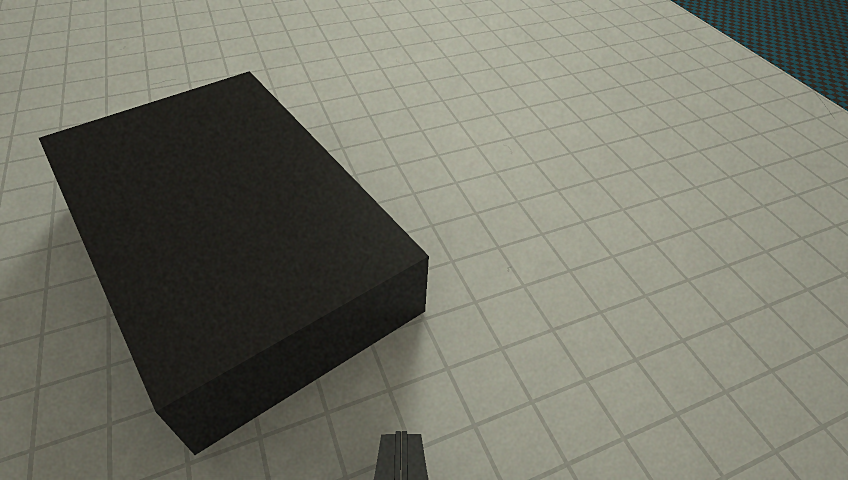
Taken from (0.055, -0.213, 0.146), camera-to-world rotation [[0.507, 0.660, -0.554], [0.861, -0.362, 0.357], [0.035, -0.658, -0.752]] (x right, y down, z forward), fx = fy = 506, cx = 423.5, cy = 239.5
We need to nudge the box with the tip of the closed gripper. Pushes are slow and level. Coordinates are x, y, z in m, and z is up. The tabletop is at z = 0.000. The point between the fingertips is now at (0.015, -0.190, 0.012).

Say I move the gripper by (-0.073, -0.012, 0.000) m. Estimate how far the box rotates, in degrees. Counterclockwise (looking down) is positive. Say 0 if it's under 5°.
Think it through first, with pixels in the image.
The push goes from (401, 449) to (262, 272).
In the image, it goes mostly up.
The center of mass is at (227, 222). Projected to the push's height, it's at (230, 229).
The push's line passes through the center of mass.
Pushing up, through the center of mass, slides it with almost no turn.
Answer: 0

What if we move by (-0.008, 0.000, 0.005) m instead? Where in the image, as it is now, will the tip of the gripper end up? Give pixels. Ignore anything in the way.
(386, 415)

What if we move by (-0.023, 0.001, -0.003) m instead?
(364, 380)

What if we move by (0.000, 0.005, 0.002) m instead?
(419, 436)

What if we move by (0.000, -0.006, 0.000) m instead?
(379, 461)
